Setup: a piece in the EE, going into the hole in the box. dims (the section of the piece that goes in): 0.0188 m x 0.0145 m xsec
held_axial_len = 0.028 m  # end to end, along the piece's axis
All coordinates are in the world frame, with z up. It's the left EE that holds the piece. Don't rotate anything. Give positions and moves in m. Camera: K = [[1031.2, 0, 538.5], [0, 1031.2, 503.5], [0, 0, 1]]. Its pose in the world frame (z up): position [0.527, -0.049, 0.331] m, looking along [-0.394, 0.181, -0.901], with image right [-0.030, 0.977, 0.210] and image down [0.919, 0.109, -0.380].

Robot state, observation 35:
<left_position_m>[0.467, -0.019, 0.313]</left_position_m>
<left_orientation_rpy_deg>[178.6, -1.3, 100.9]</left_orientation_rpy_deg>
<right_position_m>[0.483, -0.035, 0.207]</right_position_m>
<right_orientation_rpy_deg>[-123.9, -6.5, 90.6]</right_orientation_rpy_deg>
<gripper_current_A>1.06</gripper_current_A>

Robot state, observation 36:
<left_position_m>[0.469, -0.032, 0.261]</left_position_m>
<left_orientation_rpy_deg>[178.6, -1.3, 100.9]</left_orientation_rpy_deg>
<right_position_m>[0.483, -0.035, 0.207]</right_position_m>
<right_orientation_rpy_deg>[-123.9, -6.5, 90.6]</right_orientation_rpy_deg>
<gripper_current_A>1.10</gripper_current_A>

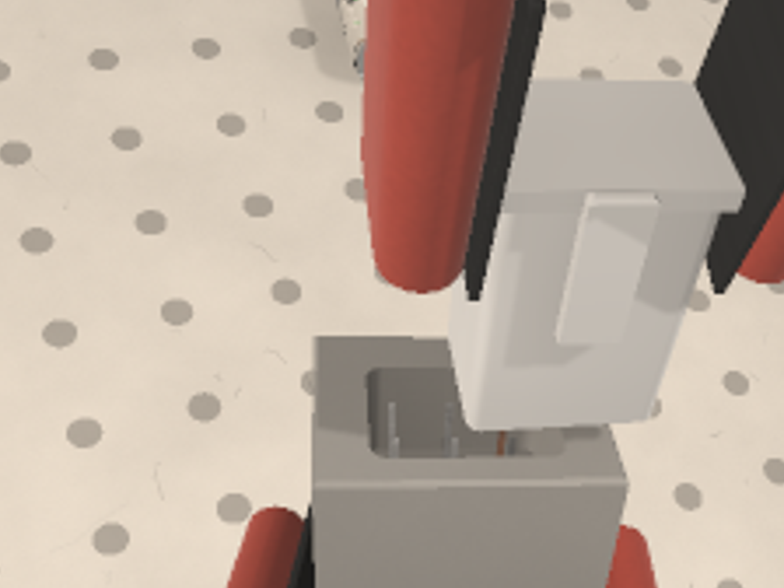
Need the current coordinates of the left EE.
[0.469, -0.032, 0.261]
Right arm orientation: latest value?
[-123.9, -6.5, 90.6]
